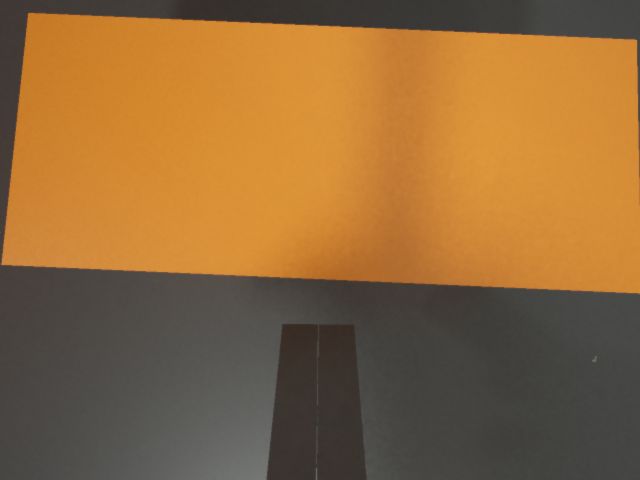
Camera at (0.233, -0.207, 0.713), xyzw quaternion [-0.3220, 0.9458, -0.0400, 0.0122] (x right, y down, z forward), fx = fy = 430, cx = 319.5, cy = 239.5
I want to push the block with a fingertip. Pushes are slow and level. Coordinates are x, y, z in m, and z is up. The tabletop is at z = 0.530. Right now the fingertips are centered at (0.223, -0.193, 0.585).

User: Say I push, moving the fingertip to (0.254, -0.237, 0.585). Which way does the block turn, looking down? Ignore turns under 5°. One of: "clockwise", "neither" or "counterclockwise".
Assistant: neither

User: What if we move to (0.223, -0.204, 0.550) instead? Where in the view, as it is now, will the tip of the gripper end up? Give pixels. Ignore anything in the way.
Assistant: (336, 299)

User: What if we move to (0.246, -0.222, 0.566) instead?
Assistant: (316, 218)
